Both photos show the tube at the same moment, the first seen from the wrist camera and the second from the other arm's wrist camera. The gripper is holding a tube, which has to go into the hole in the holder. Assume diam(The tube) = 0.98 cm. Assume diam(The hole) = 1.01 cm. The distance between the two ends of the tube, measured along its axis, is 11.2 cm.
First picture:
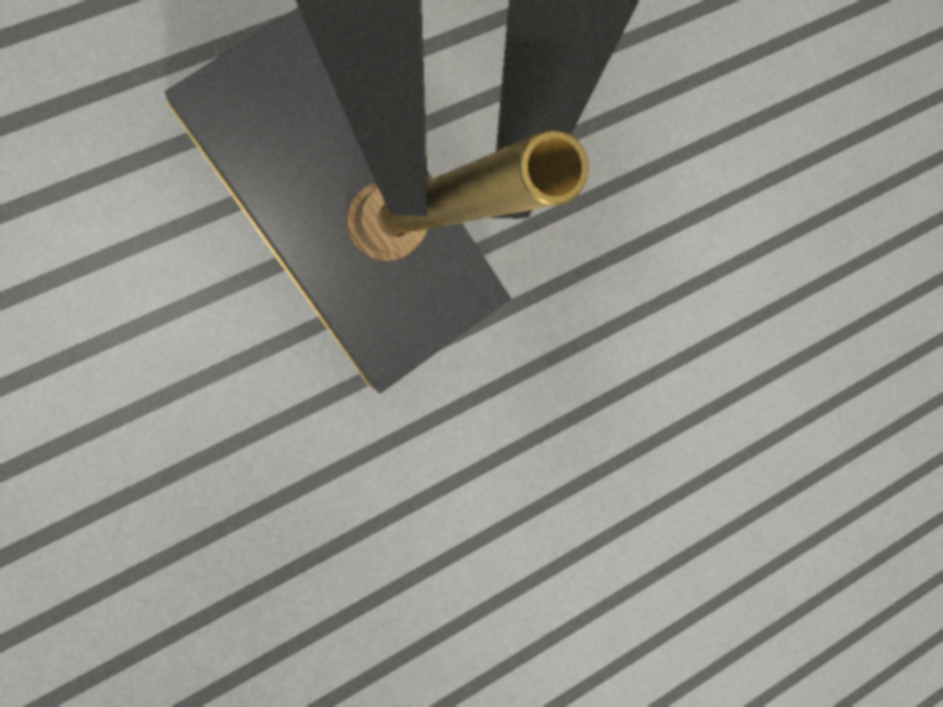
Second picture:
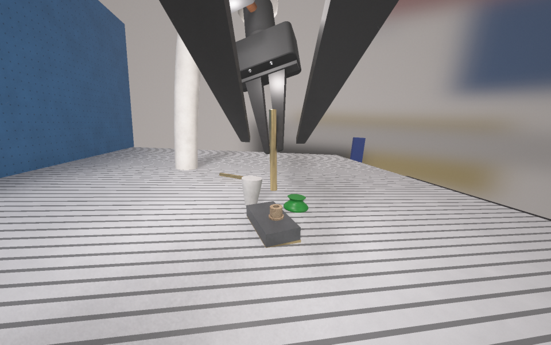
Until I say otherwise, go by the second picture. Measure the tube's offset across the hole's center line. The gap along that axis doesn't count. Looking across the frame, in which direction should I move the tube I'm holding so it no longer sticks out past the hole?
To the right.
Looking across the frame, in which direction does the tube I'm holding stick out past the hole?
To the left.
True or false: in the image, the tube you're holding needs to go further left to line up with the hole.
False
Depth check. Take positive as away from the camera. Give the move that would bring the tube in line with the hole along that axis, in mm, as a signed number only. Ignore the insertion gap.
-1
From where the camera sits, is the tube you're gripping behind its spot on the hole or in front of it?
Behind
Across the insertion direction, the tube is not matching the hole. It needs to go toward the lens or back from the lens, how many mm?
Toward the lens, 1 mm.
